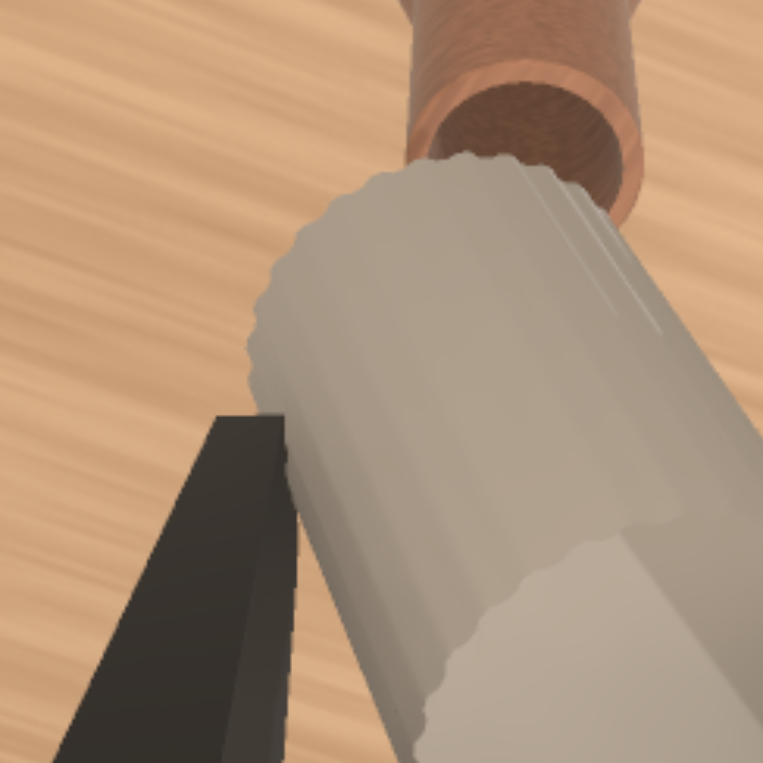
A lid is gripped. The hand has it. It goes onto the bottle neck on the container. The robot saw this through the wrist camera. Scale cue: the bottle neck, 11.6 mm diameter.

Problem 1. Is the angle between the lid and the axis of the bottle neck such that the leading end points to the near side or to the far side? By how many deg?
0°
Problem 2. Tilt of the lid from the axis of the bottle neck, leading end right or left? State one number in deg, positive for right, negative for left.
-17
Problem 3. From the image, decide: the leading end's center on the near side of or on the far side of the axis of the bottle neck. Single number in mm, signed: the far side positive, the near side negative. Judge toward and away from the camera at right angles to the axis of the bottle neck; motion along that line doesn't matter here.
1.9
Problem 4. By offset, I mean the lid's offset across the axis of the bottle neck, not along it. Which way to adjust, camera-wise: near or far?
Near.
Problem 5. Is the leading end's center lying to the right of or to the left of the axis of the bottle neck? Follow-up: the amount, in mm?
3.8 mm left
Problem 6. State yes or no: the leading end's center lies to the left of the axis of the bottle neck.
yes
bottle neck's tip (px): [524, 169]
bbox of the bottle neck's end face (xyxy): [405, 63, 644, 270]
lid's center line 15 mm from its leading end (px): [548, 525]
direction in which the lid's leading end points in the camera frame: [-0.29, -0.43, 0.86]
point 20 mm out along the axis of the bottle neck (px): [530, 405]
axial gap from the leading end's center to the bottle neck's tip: 11.3 mm
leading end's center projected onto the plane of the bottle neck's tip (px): [447, 203]
